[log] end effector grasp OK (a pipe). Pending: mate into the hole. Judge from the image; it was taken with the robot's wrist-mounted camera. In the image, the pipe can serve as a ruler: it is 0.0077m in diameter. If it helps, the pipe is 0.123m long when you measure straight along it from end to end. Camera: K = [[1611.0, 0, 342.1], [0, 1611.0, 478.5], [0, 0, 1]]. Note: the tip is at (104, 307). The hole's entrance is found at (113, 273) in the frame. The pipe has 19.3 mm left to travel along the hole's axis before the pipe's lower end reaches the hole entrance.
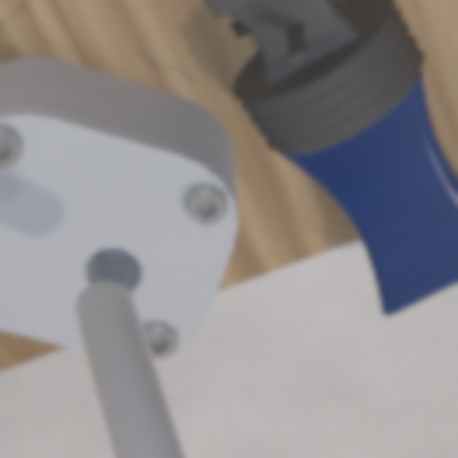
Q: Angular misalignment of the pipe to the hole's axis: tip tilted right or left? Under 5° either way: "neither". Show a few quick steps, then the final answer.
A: Tip at (104, 307)
30 mm back along its center line: (145, 444)
If it were straight, that would be at (90, 455)
The difference has a component of 54.1 px right
At about 8.97 px/mm, that's 54.1 / 8.97 = 6.0 mm
Its tail end leans asin(6.0 / 30) = 12° that way, so its tip points left
Final answer: Left
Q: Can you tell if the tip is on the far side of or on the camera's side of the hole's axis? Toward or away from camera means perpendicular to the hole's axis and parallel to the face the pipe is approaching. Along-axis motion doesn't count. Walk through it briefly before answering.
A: Tip at (104, 307), hole at (113, 273)
Gap along the axis ≈ 19.3 mm
Pushed straight in, it lands at (112, 228)
Its miss has a component of 44.2 px towards the camera
Scale that way ≈ 6.25 px/mm
Offset = 44.2 / 6.25 = 7.1 mm
Final answer: Camera's side
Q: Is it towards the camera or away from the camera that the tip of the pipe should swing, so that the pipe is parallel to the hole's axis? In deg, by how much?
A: 3° towards
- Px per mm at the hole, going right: 7.3
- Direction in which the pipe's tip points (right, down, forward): [-0.27, -0.60, 0.76]
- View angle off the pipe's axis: 32°
